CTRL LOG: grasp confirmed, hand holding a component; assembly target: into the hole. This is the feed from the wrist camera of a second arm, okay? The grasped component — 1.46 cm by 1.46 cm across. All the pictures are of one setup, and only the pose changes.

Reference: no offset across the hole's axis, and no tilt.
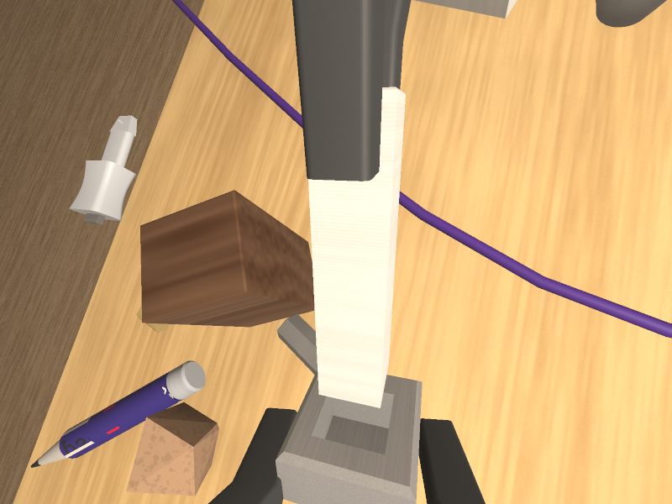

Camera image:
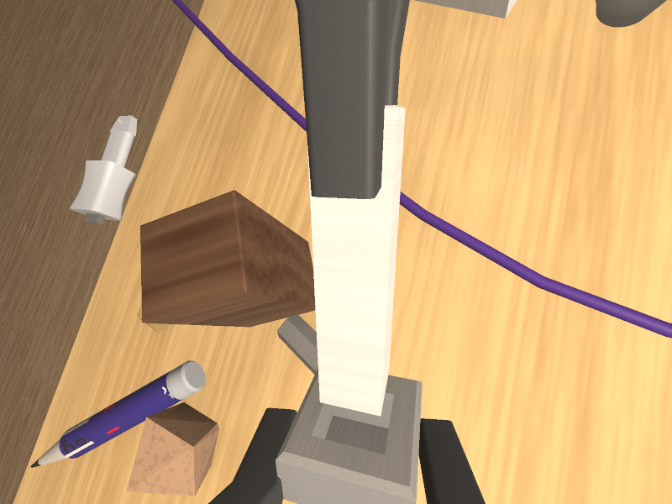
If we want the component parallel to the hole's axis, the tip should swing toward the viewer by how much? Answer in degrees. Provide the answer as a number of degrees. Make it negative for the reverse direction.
0
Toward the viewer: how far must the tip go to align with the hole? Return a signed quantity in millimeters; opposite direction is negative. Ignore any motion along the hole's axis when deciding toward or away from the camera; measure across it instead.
0.0
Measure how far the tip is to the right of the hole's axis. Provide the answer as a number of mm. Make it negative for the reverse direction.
0.2
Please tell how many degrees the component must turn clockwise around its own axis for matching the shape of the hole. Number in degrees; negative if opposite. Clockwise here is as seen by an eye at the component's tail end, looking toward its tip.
0
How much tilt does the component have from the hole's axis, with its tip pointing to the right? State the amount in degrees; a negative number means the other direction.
0
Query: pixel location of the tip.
(356, 386)
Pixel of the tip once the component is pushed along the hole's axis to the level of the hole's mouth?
(355, 413)
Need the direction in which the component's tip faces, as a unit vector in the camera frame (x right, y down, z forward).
[0.02, 0.92, 0.39]

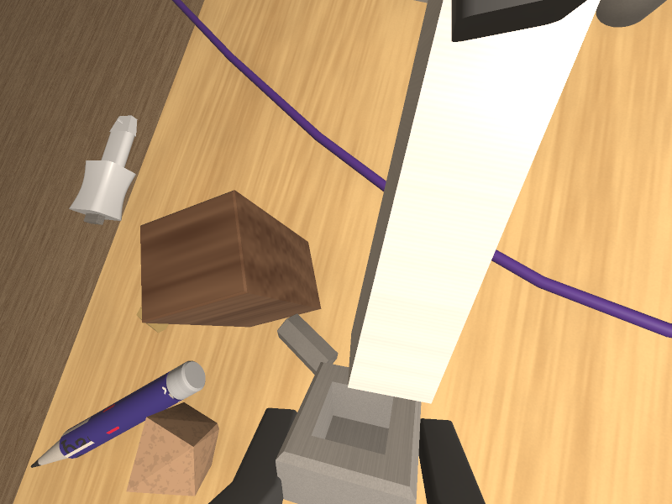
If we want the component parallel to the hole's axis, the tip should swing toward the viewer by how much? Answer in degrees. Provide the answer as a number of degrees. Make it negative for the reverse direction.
1
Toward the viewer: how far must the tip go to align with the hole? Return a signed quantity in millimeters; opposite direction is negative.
-12.5
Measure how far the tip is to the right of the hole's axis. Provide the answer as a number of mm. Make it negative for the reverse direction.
6.6
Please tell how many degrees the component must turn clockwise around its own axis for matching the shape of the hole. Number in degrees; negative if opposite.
11
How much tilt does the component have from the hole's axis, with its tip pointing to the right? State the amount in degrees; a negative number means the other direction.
-10
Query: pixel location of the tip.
(386, 365)
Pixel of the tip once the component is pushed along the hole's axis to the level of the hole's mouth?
(380, 463)
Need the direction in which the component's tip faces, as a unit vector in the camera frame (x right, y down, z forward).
[-0.15, 0.89, 0.43]
